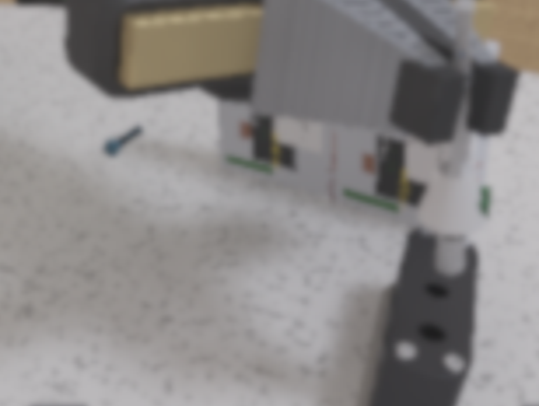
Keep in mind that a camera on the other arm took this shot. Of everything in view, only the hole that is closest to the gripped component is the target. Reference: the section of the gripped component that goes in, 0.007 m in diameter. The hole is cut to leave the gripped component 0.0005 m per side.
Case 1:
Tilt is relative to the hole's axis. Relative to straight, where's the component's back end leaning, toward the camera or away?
It's leaning toward the camera.
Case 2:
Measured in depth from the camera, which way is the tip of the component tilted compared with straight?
Away from the camera
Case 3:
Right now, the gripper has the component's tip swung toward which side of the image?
Right
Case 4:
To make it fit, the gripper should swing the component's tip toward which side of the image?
Left
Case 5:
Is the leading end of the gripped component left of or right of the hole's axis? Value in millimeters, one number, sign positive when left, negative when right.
0.8
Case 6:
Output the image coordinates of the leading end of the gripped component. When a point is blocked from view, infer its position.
[449, 266]
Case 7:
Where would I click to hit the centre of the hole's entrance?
[432, 332]
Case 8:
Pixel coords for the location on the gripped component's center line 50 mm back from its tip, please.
[460, 86]
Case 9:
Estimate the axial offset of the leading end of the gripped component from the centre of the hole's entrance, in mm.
22.1 mm
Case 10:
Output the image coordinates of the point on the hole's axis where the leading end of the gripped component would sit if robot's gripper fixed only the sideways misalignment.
[452, 265]
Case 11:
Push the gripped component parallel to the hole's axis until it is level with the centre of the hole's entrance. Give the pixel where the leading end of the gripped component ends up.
[428, 334]
